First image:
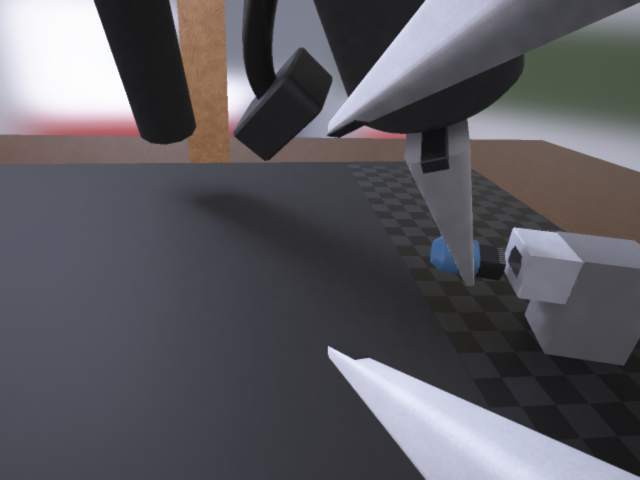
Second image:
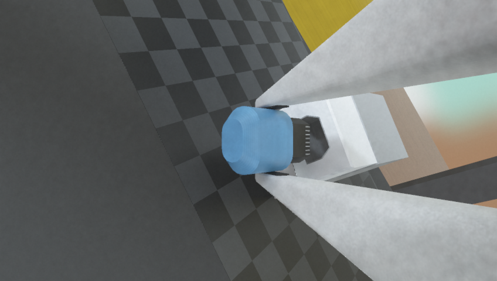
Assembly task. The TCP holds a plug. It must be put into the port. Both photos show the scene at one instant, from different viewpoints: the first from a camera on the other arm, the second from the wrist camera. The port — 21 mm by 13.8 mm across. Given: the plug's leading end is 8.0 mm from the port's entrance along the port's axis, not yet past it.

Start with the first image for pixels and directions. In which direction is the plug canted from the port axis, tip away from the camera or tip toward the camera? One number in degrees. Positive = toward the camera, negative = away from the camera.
0
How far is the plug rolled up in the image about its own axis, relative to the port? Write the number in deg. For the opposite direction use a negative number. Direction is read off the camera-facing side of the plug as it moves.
-21
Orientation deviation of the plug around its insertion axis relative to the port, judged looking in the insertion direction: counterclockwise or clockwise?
clockwise
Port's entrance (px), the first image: (515, 260)
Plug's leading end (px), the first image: (501, 262)
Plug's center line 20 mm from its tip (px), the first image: (470, 257)
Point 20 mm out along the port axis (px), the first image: (483, 256)
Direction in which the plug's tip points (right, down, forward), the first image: [0.98, 0.16, -0.10]
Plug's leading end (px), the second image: (297, 140)
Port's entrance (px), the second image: (311, 137)
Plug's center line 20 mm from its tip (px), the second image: (272, 140)
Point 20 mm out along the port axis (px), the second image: (287, 138)
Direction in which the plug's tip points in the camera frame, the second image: [0.65, 0.00, 0.76]
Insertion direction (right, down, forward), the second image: [0.66, -0.03, 0.75]
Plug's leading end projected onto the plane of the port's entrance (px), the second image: (306, 140)
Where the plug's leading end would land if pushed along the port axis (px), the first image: (513, 264)
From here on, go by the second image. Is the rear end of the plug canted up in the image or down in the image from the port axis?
Up
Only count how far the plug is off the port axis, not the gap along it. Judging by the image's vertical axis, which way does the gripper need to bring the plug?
Up
